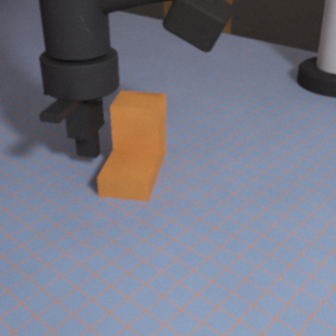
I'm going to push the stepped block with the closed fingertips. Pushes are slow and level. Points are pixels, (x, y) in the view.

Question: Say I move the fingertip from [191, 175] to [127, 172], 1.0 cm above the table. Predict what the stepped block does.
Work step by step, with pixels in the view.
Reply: In the view, it goes mostly left.
The center of mass is at [137, 142]. Projected to the push's height, it's at [137, 155].
The push's line passes below the center of mass.
Pushing left, below the center of mass, turns it clockwise.
Answer: It slides, and turns clockwise by about 35° (seen from above).
